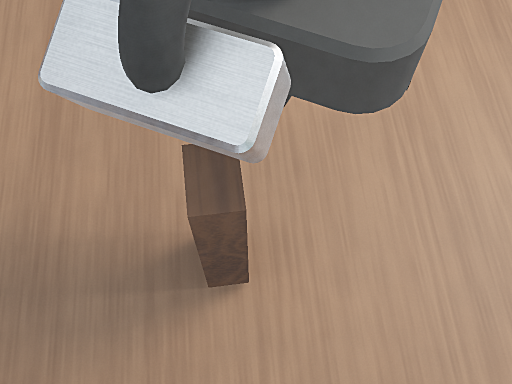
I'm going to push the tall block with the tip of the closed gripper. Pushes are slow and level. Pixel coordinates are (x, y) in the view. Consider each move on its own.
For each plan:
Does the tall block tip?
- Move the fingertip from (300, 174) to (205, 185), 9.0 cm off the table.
Yes
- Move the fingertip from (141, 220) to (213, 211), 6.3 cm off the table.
Yes
